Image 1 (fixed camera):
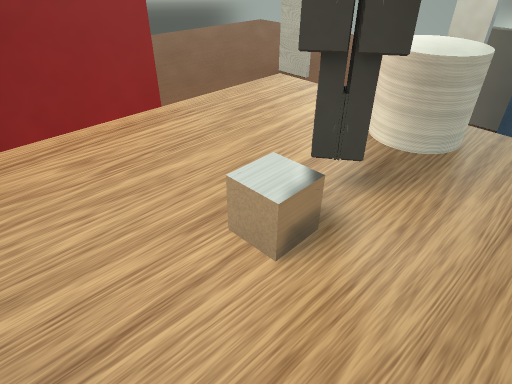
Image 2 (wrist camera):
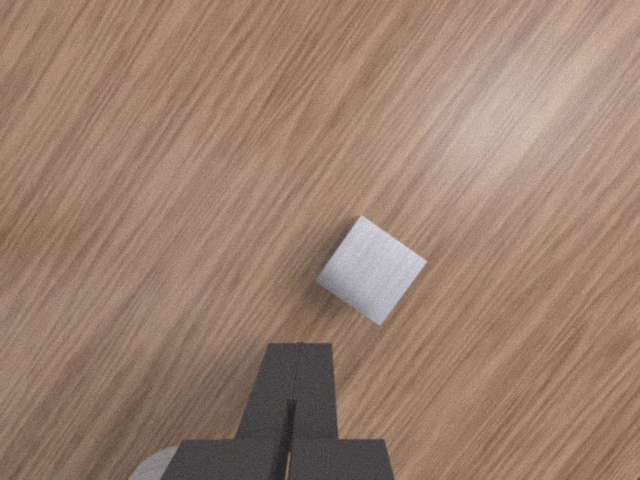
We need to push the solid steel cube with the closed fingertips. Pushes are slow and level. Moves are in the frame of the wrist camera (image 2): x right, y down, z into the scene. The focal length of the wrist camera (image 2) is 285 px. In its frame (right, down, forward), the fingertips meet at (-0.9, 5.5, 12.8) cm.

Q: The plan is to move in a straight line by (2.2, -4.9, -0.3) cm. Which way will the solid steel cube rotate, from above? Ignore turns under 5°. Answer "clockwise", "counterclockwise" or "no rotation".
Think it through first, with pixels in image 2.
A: The push goes from (300, 362) to (351, 252).
In image 2, it goes mostly up.
The center of mass is at (364, 265). Projected to the push's height, it's at (367, 268).
The push's line passes left of the center of mass.
Pushing up, left of the center of mass, turns it clockwise.
Answer: clockwise

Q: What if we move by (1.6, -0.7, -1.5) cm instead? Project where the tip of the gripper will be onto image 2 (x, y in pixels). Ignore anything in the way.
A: (338, 361)

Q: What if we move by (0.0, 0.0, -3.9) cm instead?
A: (292, 415)
